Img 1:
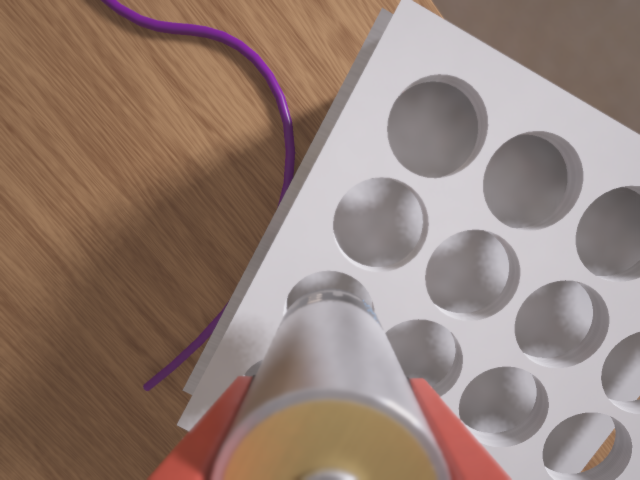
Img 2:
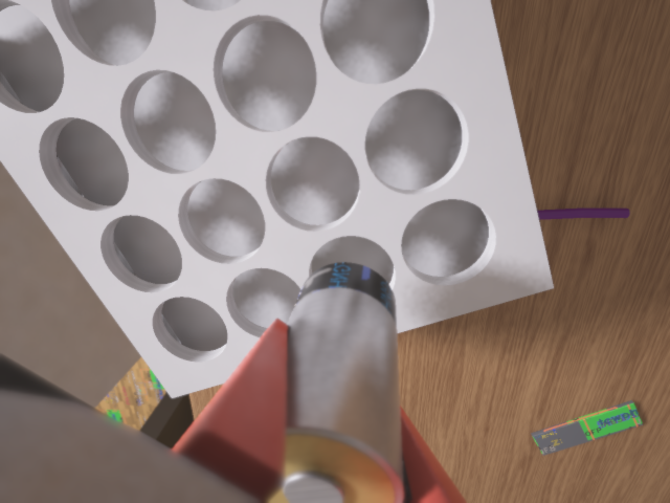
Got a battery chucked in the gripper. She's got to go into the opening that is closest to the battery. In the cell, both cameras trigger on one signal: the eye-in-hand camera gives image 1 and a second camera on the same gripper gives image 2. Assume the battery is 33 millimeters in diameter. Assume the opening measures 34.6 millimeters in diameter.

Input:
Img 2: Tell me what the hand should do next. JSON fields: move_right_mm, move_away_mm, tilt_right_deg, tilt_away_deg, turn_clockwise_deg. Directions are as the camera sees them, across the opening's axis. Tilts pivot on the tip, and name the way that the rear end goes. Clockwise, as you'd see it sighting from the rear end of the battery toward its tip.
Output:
{"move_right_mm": 0.6, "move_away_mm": 0.0, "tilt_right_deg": 3, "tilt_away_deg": -4, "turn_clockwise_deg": 0}
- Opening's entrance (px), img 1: (328, 315)
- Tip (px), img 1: (330, 339)
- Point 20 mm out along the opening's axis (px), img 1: (328, 338)
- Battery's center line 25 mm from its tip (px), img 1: (330, 377)
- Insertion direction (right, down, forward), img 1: [0.03, -0.15, 0.99]
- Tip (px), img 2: (347, 304)
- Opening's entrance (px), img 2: (351, 276)
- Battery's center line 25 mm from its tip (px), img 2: (338, 355)
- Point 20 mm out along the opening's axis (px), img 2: (349, 302)
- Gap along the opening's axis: 2.17 cm
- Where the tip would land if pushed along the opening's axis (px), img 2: (350, 276)
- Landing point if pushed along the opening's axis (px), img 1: (330, 314)
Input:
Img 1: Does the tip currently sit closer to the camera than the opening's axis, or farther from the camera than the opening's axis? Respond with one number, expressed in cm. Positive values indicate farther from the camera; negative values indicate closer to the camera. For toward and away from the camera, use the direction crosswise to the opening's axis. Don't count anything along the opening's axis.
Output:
-0.03
